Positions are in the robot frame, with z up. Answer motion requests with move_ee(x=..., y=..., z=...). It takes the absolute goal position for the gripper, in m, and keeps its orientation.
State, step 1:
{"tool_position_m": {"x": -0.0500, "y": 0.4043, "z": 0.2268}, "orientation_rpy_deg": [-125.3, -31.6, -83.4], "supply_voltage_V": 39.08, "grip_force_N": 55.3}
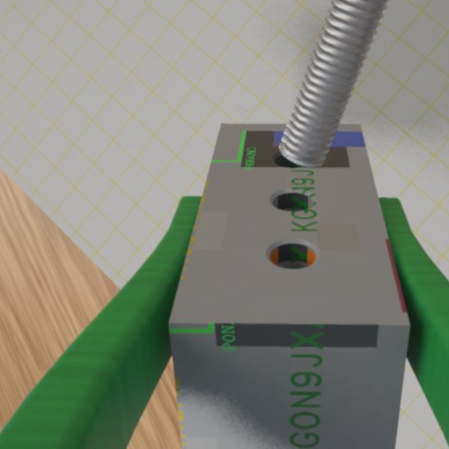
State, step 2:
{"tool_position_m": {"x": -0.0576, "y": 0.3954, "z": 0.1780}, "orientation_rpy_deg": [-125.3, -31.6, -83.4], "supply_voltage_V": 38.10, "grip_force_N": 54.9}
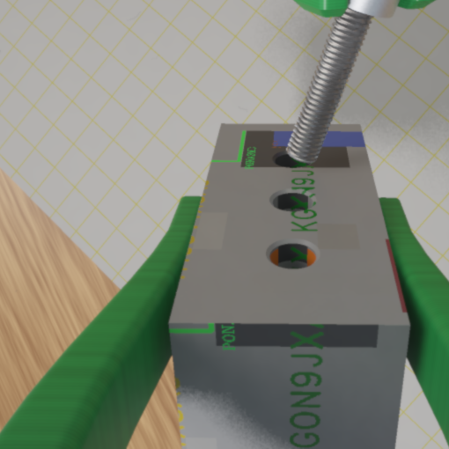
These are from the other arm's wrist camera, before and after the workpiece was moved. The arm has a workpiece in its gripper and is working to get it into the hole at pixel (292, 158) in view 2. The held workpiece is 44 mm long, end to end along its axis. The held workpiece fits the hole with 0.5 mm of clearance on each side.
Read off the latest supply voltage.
38.10 V
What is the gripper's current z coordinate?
0.1780 m
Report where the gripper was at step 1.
{"x": -0.0500, "y": 0.4043, "z": 0.2268}
